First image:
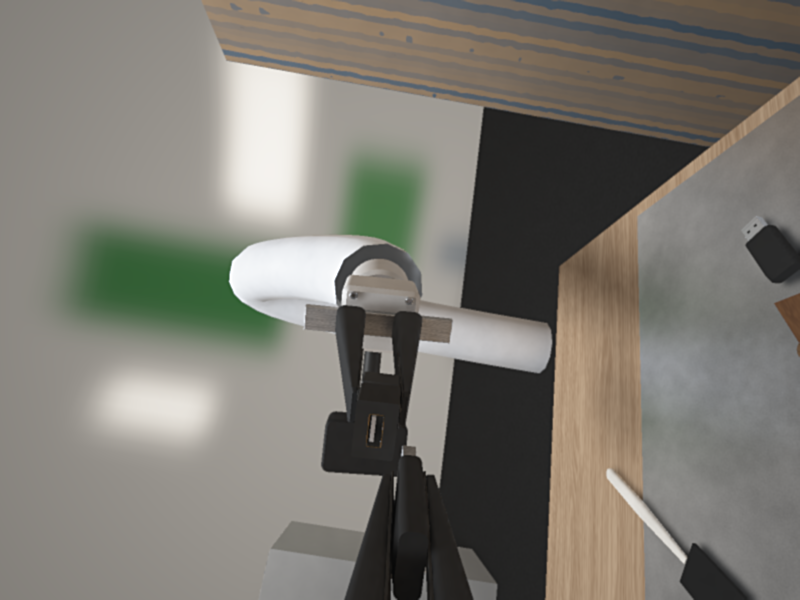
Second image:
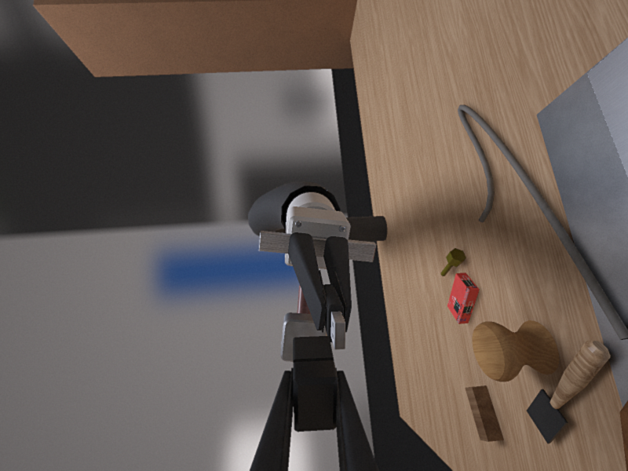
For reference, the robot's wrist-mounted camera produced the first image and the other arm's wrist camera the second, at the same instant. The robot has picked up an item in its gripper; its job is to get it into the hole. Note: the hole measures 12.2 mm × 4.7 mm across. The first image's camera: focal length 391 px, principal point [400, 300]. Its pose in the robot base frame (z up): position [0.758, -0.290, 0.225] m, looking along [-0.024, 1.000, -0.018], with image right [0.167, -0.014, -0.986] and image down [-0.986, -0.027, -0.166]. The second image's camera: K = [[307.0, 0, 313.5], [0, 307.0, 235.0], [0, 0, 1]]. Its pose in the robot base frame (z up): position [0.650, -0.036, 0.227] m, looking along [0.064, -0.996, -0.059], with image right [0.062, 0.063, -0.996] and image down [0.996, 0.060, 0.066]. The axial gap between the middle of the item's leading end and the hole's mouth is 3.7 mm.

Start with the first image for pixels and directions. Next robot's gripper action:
Swing the item's rear end 9 degrees to the far side, pivoting on its tip. Shift the item 11.6 mm left and 8.8 mm to the near side. Then push it straight in.
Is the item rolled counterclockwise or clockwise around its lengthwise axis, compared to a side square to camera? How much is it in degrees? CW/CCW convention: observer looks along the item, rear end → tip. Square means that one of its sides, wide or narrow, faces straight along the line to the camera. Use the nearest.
8 degrees clockwise
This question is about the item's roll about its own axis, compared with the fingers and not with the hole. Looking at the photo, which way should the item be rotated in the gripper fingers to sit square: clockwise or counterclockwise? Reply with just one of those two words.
counterclockwise
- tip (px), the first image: [407, 462]
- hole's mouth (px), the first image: [375, 431]
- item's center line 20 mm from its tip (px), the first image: [408, 498]
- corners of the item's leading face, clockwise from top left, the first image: [402, 444], [416, 446], [411, 479], [398, 478]
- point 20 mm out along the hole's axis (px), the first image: [369, 470]
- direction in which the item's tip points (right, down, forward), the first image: [0.00, -0.10, 0.99]
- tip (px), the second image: [340, 336]
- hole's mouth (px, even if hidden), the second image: [311, 360]
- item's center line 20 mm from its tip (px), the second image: [333, 316]
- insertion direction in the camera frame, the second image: [0.07, 0.28, -0.96]
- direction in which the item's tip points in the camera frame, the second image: [0.07, 0.14, -0.99]
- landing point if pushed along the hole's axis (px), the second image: [341, 341]
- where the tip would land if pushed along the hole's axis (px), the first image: [407, 455]
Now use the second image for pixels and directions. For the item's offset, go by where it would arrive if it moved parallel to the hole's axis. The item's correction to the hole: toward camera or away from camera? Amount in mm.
Away from camera, 6.2 mm.
